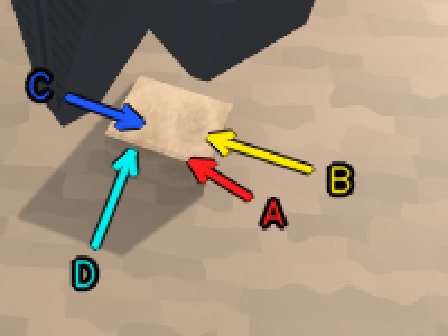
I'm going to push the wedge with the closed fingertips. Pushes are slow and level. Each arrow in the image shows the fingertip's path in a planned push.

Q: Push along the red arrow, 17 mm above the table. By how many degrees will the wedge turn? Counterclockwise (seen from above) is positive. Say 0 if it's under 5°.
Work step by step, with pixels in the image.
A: The push goes from [248, 196] to [192, 162].
In the image, it goes mostly left.
The center of mass is at [166, 136]. Projected to the push's height, it's at [167, 125].
The push's line passes below the center of mass.
Pushing left, below the center of mass, turns it clockwise.
Answer: -15
